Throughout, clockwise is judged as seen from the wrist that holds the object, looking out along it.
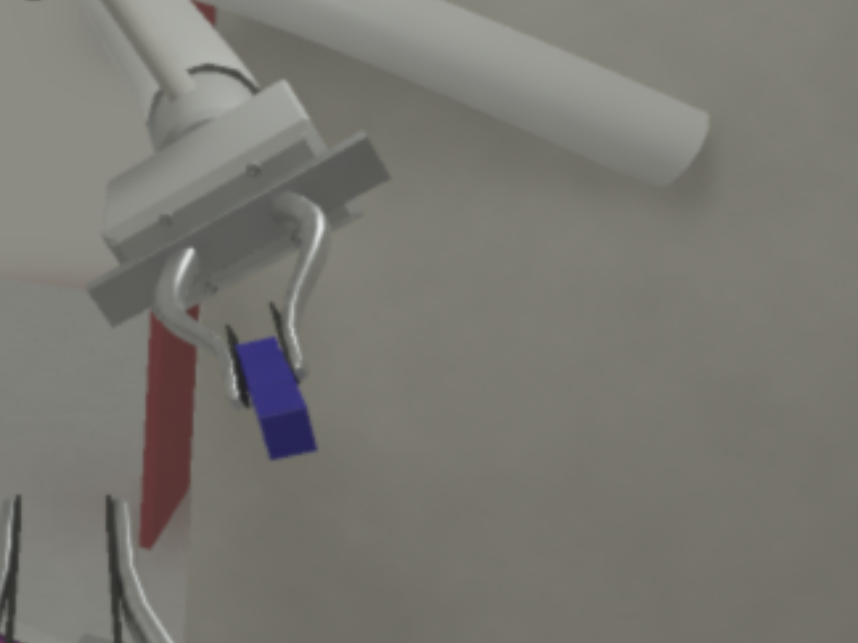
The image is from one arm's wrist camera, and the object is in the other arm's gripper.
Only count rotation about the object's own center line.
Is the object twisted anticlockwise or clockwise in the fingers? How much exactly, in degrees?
Anticlockwise, 17°

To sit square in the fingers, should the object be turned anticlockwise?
No
